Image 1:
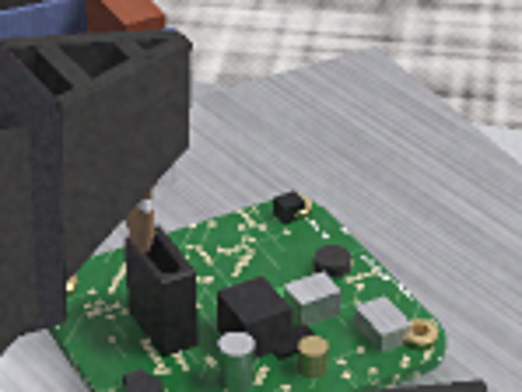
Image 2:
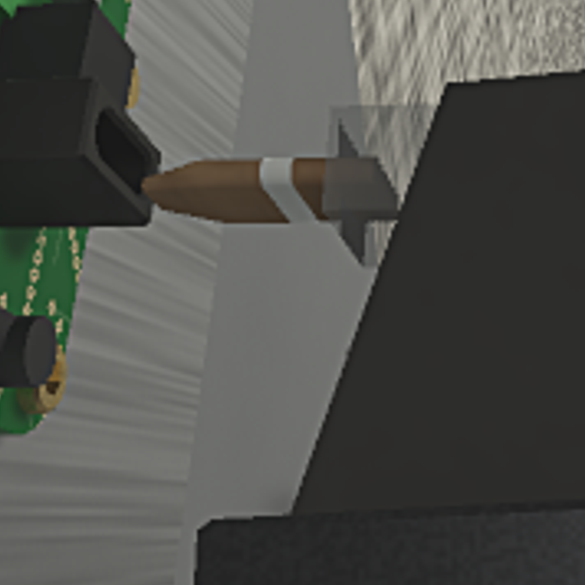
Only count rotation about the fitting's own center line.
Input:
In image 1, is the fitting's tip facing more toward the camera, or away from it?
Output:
Away
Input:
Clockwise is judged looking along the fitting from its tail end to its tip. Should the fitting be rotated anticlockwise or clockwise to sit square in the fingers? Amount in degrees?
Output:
1° anticlockwise
